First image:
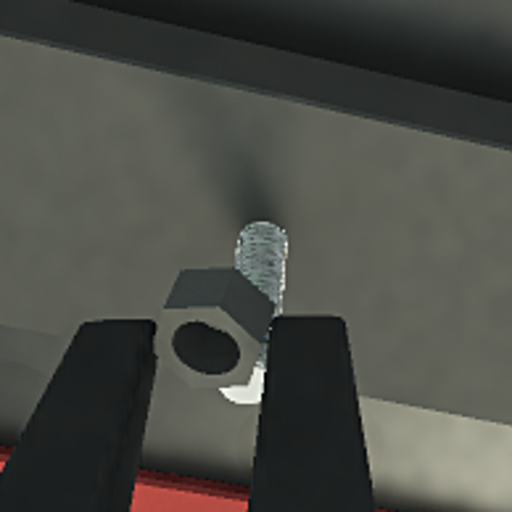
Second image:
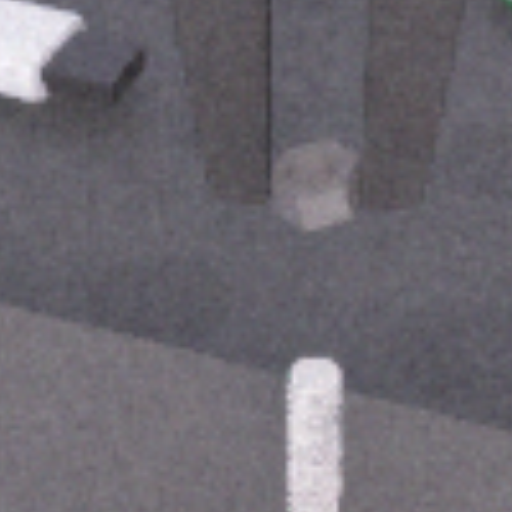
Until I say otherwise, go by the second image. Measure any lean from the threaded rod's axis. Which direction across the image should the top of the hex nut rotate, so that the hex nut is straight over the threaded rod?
Right
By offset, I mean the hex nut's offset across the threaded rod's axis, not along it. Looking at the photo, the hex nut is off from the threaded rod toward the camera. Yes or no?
No
